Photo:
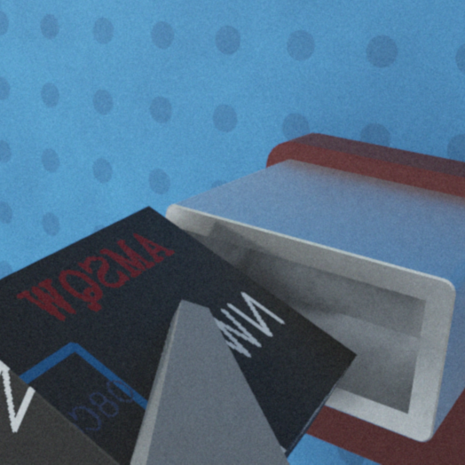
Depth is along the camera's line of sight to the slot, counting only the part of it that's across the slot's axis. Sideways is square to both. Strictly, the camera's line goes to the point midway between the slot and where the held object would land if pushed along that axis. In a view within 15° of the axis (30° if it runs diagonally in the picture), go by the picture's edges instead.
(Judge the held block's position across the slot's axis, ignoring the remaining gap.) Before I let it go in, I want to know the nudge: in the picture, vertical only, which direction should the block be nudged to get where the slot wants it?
Down
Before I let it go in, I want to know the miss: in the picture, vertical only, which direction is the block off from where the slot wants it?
Up
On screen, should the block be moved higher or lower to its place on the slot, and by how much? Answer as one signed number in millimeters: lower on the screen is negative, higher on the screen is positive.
-7.5 mm
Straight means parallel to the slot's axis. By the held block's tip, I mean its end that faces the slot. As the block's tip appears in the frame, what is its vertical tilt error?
Tip tilted up
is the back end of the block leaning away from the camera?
no
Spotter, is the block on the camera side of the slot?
No
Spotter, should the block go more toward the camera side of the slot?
Yes
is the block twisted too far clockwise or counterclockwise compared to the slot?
clockwise
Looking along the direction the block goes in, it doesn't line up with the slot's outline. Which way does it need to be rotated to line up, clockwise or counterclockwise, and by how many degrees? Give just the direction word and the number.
counterclockwise 22
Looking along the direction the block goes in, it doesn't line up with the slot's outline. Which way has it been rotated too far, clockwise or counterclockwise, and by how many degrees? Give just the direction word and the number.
clockwise 22
